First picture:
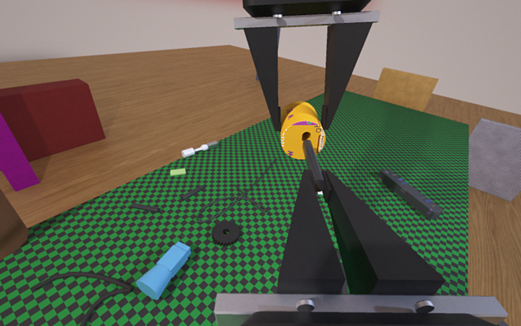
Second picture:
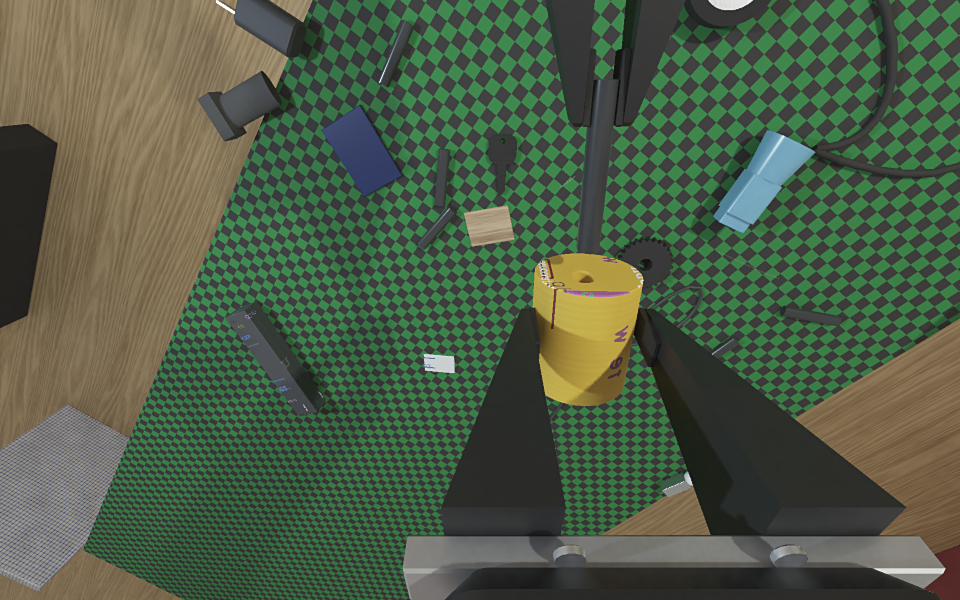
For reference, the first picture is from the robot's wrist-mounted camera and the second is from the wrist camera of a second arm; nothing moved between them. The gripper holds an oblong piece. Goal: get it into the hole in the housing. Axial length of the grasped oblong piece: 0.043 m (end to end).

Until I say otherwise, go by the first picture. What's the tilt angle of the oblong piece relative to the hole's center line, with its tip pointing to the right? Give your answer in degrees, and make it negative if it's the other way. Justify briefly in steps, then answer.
Tip at (306, 145)
30 mm back along its center line: (314, 171)
If it were straight, that would be at (313, 172)
The difference has a component of 1.1 px to the right
At about 1.77 px/mm, that's 1.1 / 1.77 = 0.6 mm
Its rear end leans asin(0.6 / 30) = 1° that way, so its tip points to the left
Answer: -1
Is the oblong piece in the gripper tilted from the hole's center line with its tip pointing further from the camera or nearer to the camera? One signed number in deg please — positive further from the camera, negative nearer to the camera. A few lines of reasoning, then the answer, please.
Tip at (306, 145)
30 mm back along its center line: (314, 171)
If it were straight, that would be at (313, 172)
The difference has a component of 0.5 px nearer to the camera
At about 1.37 px/mm, that's 0.5 / 1.37 = 0.4 mm
Its rear end leans asin(0.4 / 30) = 1° that way, so its tip points further from the camera
Answer: 1
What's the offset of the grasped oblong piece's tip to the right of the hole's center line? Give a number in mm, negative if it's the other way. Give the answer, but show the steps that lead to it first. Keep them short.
Tip at (306, 145), hole at (306, 137)
Gap along the axis ≈ 8.2 mm
Pushed straight in, it lands at (305, 139)
Its miss has a component of 1.4 px to the left
Scale that way ≈ 1.44 px/mm
Offset = 1.4 / 1.44 = 1.0 mm
Answer: -1.0
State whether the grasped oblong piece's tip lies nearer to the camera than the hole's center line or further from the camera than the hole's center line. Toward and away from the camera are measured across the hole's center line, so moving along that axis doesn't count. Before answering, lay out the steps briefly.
The first picture: tip at (306, 145), hole at (306, 137)
The second picture: tip at (587, 248), hole at (583, 276)
Let g be the gap along the axis, d the offset away from the first picture's camera, and s the offset to the right in the first picture
s ≈ -1.0 mm
In the first picture it looks 5.1 mm out along the axis: 0.5 g + 0.86 d = 5.1
In the second picture it looks 8.1 mm out along the axis: 0.92 g + 0.35 d - 0.2 s = 8.1
Solving: g = 8.1 mm, d = 1.2 mm
Answer: further
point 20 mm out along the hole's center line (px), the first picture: (310, 152)
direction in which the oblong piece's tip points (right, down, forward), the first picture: [0.00, -0.55, 0.83]
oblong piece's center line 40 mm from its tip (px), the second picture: (603, 93)
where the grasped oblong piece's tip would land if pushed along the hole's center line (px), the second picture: (584, 274)
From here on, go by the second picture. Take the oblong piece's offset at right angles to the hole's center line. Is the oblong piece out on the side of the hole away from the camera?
Yes
